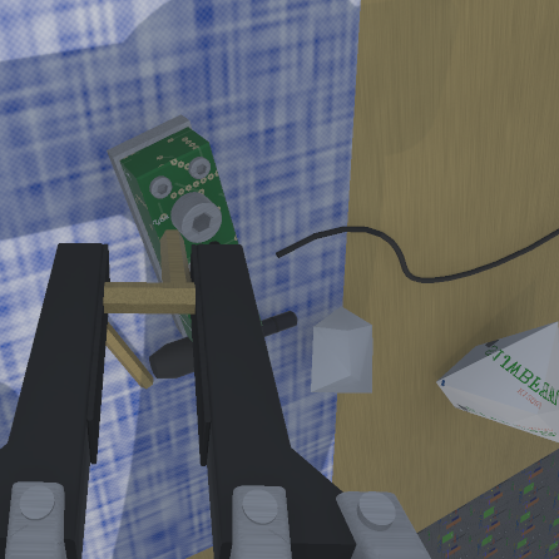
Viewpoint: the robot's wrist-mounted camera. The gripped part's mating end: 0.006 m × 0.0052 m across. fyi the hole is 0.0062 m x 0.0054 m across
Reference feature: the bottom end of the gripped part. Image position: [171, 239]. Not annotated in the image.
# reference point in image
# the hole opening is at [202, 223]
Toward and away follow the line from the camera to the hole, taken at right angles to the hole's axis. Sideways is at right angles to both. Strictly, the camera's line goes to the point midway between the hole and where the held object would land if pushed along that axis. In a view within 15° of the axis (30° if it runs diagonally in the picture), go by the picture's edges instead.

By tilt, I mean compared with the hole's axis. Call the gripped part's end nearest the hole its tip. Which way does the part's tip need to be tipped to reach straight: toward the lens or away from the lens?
Toward the lens, by 25°.

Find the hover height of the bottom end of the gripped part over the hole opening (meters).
0.017 m

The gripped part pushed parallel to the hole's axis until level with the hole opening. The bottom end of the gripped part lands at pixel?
[146, 211]

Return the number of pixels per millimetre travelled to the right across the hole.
3.5

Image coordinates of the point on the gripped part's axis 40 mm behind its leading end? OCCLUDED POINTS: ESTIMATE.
[178, 298]

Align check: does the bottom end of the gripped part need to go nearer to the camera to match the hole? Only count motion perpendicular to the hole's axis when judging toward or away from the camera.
no

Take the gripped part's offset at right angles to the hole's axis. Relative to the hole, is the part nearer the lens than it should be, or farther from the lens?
Nearer

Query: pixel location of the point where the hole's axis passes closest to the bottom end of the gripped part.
[231, 251]

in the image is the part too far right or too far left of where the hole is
too far left

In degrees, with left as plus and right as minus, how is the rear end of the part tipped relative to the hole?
+8°

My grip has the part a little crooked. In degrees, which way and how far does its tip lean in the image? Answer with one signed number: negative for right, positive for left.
-8°

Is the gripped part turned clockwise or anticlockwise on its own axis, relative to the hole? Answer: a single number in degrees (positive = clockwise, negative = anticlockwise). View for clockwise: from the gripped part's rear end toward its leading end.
22

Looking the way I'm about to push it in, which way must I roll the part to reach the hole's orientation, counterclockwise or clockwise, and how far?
Counterclockwise, 22°.

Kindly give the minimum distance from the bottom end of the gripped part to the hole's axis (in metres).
0.019 m
